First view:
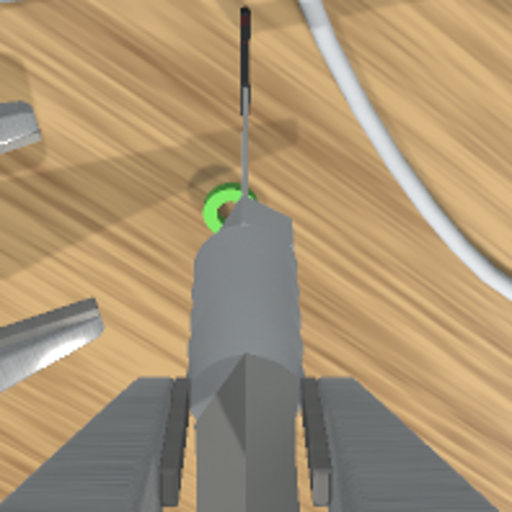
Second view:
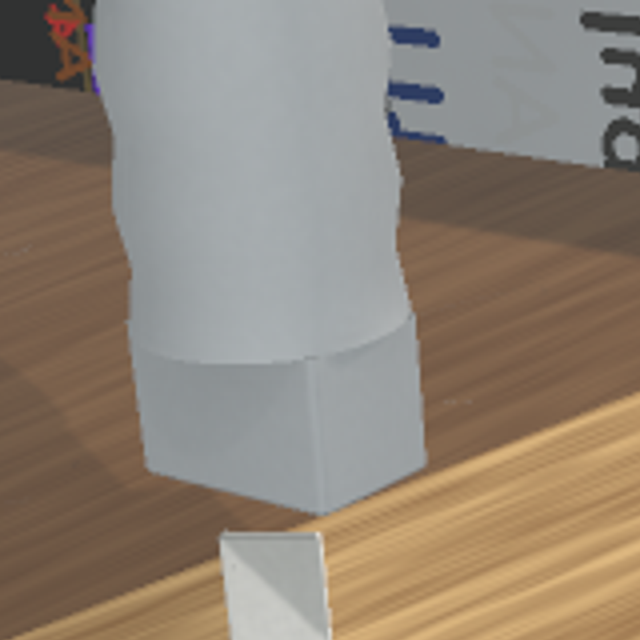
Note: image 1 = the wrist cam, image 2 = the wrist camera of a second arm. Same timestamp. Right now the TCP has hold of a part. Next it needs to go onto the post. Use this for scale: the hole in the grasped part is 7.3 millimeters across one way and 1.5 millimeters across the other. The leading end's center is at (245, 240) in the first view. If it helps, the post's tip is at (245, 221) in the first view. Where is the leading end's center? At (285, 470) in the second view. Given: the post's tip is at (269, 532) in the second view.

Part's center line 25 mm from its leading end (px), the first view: (245, 320)
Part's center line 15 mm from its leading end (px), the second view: (260, 233)
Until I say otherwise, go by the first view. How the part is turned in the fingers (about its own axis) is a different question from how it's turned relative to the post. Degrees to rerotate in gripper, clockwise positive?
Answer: -30°
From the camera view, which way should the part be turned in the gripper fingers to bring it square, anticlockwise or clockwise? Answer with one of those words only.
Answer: anticlockwise
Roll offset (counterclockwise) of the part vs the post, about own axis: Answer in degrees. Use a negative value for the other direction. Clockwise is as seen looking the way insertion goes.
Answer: -30
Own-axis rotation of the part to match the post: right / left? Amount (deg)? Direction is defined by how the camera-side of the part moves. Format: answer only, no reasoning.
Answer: 30 degrees left
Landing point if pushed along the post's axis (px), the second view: (292, 532)
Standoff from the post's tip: 4 mm
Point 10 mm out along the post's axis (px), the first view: (245, 250)
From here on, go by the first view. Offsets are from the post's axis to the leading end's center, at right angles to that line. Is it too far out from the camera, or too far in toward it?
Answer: Too far out from the camera, 2 mm.
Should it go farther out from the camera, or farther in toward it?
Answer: Farther in toward the camera, 2 mm.
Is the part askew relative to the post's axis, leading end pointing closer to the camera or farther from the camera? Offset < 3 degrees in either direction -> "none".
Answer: none
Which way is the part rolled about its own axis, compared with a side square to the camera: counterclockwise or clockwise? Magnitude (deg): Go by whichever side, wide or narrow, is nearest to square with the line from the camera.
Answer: 30 degrees clockwise
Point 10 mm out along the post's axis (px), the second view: (253, 382)
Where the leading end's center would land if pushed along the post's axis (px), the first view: (245, 228)
